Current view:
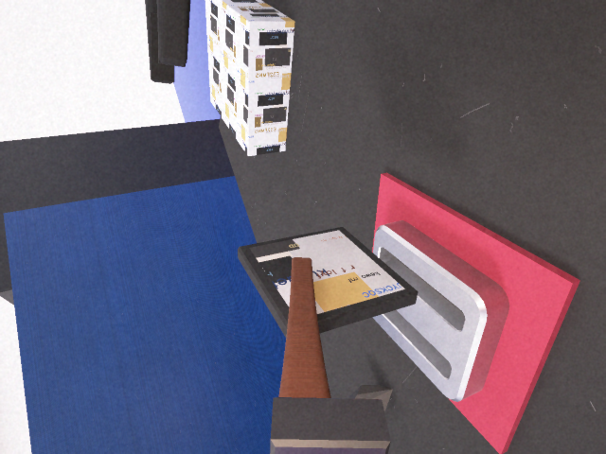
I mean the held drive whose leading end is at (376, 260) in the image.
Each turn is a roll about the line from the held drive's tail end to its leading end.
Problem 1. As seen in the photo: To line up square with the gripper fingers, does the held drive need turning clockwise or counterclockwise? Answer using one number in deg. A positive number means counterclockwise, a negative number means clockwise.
0
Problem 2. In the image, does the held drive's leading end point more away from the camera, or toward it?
Away
